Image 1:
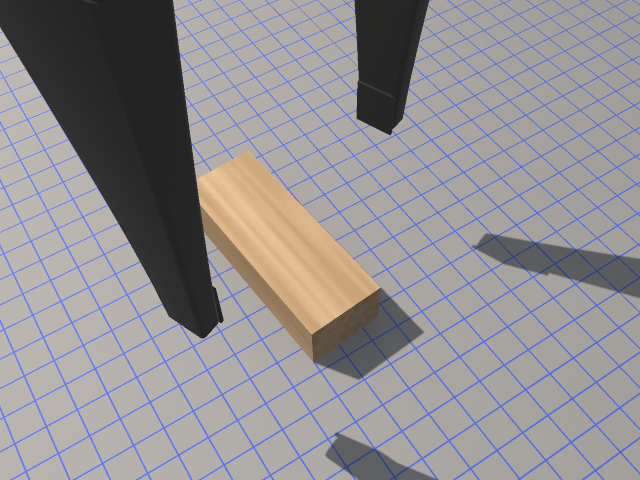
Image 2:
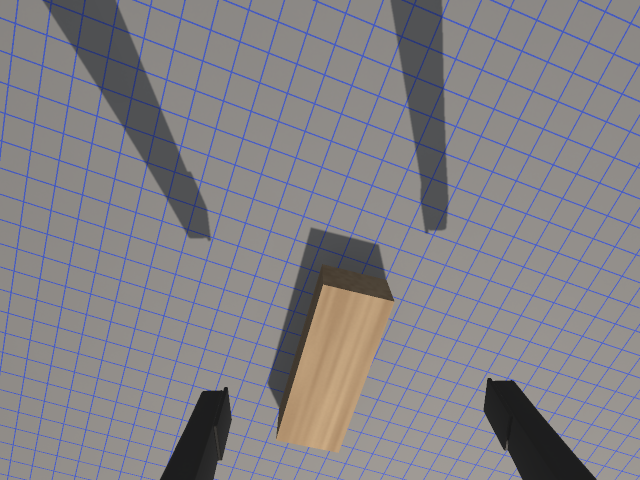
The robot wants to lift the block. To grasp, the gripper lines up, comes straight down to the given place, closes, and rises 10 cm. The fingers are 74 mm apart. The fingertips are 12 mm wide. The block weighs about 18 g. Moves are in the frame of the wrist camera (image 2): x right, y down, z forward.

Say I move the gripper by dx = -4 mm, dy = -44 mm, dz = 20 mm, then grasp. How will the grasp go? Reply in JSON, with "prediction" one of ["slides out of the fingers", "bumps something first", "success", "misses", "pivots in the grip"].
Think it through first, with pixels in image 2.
Open fingertips: [229, 249] and [449, 242]
Their height above the table: 13 mm
Way in: clear.
Between the pads: nothing. They close 6 mm to the side of it.
Answer: {"prediction": "misses"}
